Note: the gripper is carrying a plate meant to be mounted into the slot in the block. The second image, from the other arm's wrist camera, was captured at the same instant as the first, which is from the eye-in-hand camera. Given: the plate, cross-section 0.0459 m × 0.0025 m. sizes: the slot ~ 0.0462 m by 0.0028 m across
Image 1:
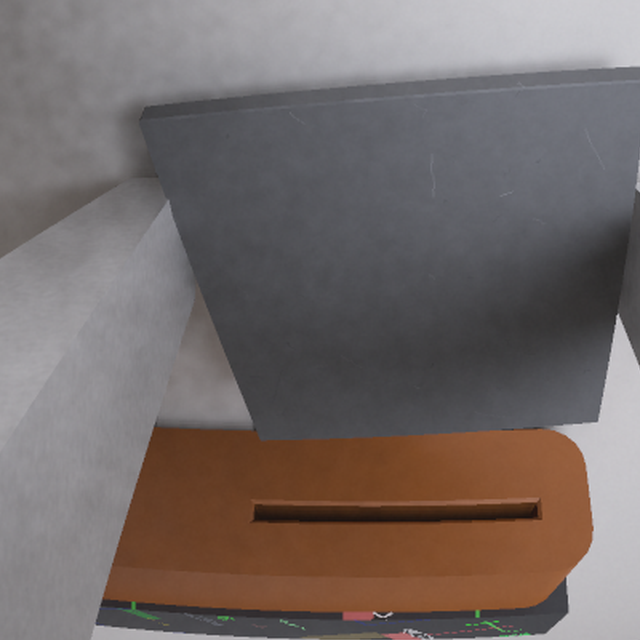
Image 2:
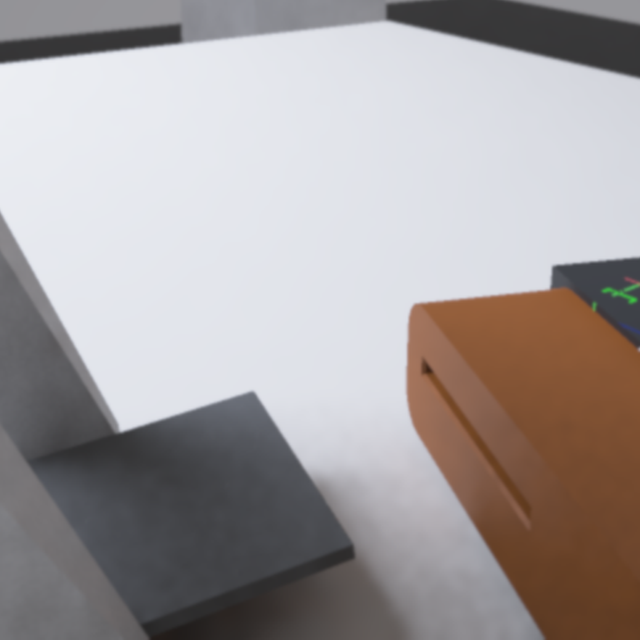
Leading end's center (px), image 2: x=299, y=464
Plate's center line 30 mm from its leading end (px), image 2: x=104, y=531
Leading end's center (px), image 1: x=428, y=427
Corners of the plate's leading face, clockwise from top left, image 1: x=262, y=426, x=595, y=407, x=597, y=422, x=260, y=441
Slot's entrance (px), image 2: x=469, y=433
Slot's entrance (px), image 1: x=396, y=512
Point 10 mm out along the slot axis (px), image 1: x=398, y=492
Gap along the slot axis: 26.4 mm
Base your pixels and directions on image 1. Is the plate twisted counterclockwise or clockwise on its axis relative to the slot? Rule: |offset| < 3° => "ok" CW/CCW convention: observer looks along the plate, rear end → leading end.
ok
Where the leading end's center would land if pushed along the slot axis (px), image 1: x=417, y=492
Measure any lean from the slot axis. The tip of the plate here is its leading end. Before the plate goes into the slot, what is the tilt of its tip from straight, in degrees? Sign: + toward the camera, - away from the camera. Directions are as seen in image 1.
+7°
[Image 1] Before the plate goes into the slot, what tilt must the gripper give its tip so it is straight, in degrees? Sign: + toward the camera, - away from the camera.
-7°
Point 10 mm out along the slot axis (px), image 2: x=408, y=441
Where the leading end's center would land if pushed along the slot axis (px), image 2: x=460, y=441
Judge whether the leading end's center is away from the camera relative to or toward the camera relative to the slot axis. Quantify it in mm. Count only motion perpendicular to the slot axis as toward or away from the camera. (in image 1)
Away, 4.0 mm
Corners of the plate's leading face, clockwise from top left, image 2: x=254, y=390, x=354, y=543, x=356, y=558, x=256, y=402
